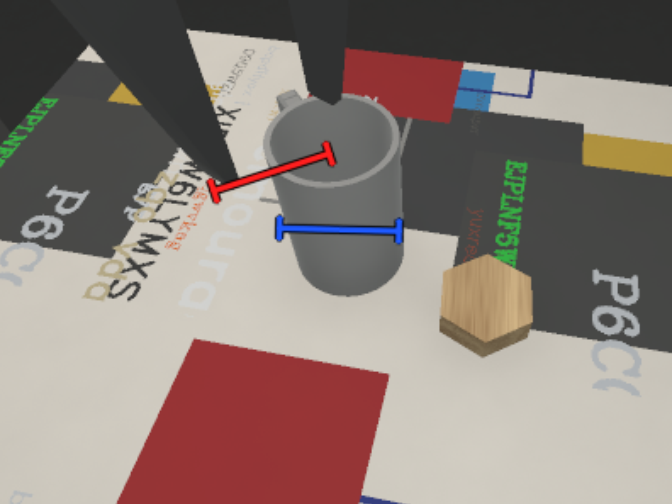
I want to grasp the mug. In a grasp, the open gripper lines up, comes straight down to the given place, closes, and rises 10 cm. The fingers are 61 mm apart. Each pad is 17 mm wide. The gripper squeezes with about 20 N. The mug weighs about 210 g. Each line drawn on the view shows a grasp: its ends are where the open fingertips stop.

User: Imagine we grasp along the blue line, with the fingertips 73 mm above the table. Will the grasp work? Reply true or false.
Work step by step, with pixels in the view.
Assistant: Open fingertips: [279, 228] and [398, 231]
Way in: clear.
The fingers overlap it by 26 mm from their tips.
They meet a corner or a slope.
That's too steep for friction to hold.
Answer: false
